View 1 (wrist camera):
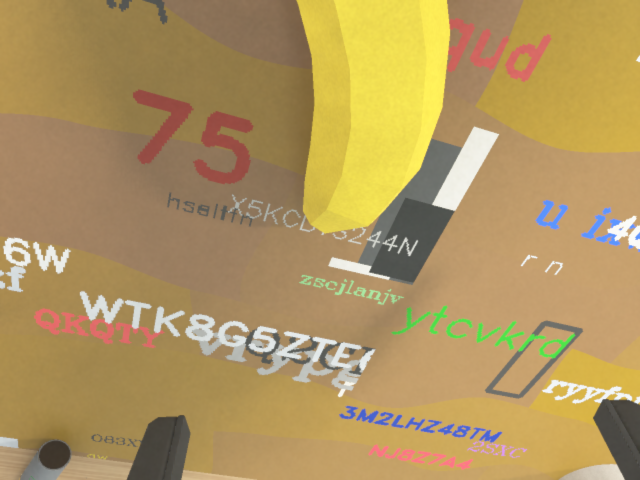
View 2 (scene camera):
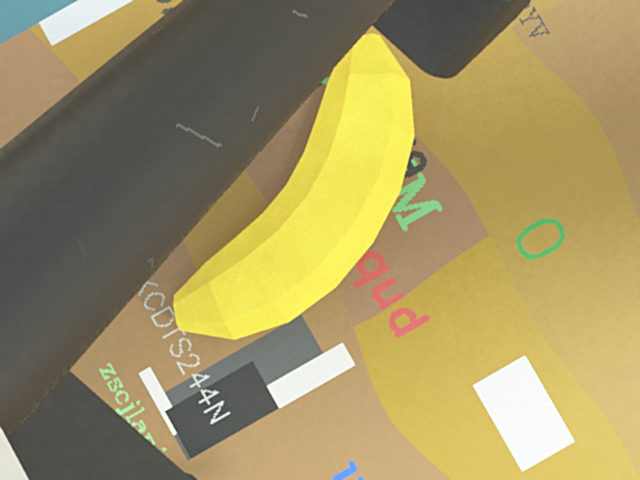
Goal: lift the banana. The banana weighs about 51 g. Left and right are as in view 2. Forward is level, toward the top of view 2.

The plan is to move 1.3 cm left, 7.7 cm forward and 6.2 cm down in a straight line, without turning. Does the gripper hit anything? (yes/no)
yes
